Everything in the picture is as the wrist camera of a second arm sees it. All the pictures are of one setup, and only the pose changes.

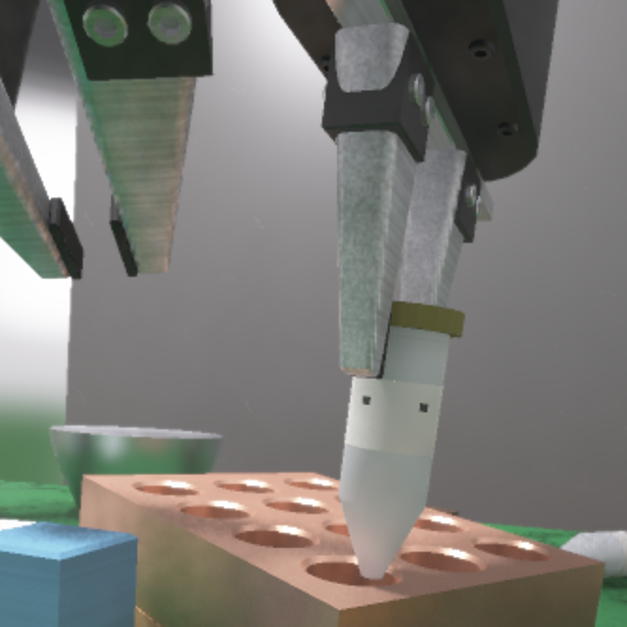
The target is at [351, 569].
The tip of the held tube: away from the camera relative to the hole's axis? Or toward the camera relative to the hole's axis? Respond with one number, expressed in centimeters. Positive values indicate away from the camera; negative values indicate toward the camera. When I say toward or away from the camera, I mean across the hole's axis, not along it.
-0.3

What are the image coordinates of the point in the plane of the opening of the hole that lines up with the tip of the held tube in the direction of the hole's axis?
[371, 576]

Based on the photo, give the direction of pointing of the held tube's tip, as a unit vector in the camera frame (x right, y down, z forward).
[-0.12, 0.98, 0.14]

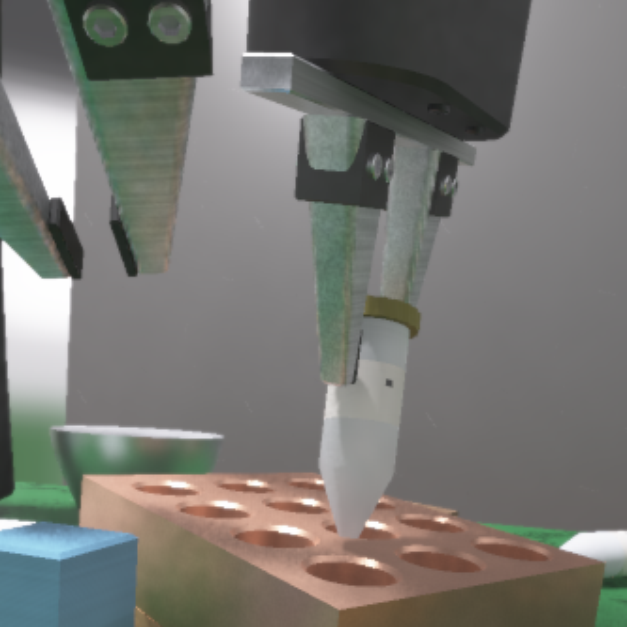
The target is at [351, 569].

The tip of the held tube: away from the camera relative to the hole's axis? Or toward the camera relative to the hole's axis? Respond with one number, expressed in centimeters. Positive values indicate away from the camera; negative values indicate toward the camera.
1.9

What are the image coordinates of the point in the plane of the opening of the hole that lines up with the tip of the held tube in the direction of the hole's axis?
[346, 549]

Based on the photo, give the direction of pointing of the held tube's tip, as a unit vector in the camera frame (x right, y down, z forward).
[-0.12, 0.99, -0.09]

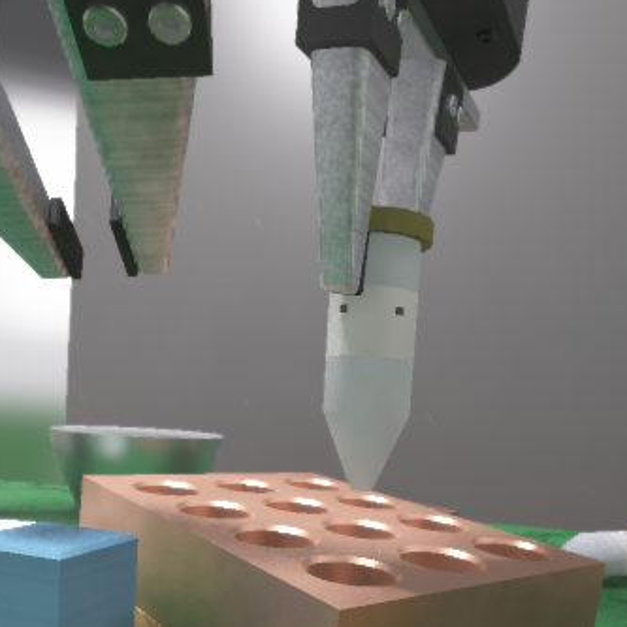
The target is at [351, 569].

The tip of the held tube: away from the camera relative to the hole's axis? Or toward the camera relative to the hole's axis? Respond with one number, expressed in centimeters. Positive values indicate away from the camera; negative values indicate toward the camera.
0.0

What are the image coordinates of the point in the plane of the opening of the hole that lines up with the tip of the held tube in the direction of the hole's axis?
[351, 569]

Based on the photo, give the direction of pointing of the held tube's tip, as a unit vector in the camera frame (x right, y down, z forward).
[-0.06, 1.00, 0.07]

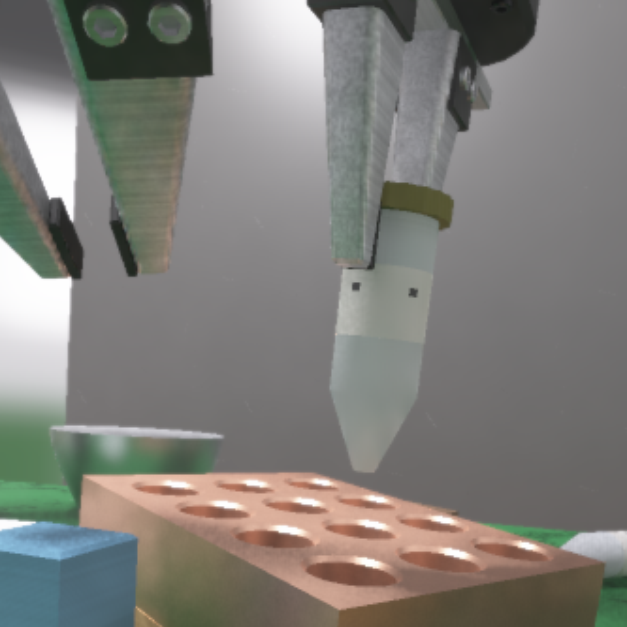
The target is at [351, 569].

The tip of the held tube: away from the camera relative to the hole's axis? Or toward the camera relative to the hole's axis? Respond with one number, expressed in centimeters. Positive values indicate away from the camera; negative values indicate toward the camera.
0.0

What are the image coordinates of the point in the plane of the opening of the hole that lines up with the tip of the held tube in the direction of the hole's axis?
[351, 569]

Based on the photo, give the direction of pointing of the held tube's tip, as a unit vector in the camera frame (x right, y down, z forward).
[-0.11, 0.98, 0.14]
